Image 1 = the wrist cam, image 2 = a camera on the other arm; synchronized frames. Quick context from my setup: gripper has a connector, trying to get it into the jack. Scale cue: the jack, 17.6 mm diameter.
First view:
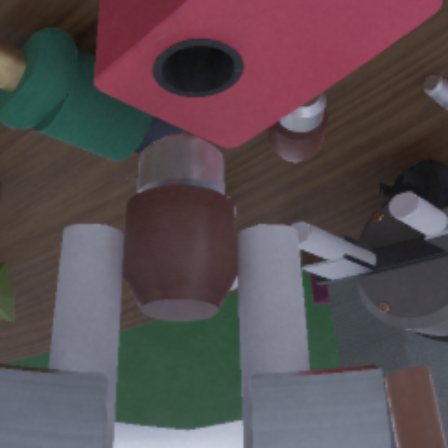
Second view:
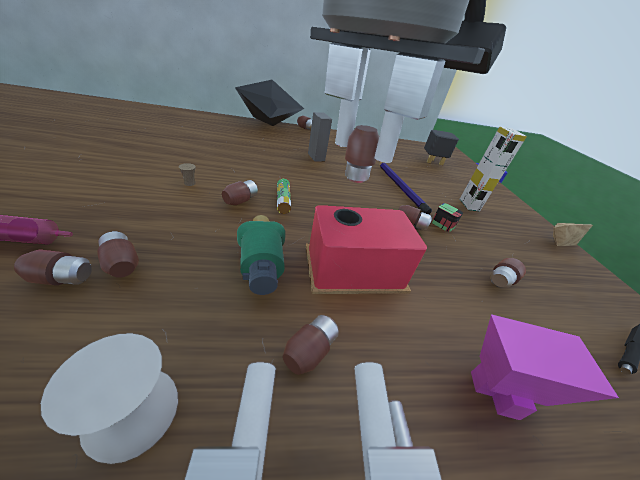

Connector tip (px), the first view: x=181, y=150
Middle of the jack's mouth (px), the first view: x=198, y=69
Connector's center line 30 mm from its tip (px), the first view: x=179, y=286
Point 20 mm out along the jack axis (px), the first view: x=203, y=138
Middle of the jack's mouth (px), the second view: x=348, y=216
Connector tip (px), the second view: x=356, y=179
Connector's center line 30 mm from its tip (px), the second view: x=365, y=136
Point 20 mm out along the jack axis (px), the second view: x=354, y=193
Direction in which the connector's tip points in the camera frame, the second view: [-0.11, 0.79, 0.61]
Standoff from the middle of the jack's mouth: 27.1 mm
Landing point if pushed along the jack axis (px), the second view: x=348, y=210
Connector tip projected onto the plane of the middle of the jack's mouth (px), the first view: x=176, y=52
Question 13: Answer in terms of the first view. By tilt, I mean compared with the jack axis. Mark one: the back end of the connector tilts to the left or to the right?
left
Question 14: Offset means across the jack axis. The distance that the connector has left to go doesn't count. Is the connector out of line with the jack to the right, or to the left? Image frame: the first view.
left
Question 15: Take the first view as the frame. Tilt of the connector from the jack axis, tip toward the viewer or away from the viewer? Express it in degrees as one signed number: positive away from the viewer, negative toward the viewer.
-1
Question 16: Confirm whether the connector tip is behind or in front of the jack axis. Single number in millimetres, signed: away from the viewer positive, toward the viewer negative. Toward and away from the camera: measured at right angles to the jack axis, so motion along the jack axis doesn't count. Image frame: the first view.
-6.9
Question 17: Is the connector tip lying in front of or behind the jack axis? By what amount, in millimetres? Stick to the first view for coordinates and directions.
In front, 6.9 mm
